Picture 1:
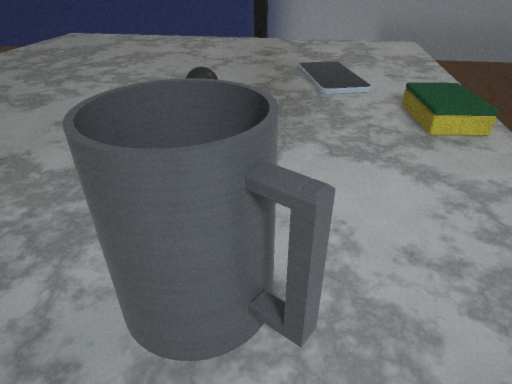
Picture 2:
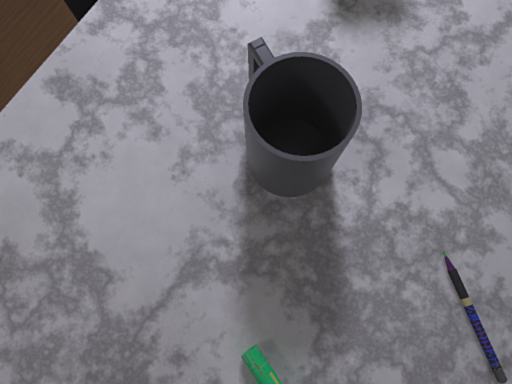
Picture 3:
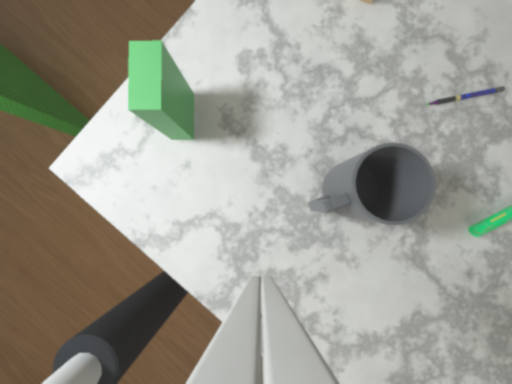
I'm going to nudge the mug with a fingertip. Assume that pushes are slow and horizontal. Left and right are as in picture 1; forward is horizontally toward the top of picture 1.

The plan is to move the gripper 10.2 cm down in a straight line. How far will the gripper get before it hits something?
All the way
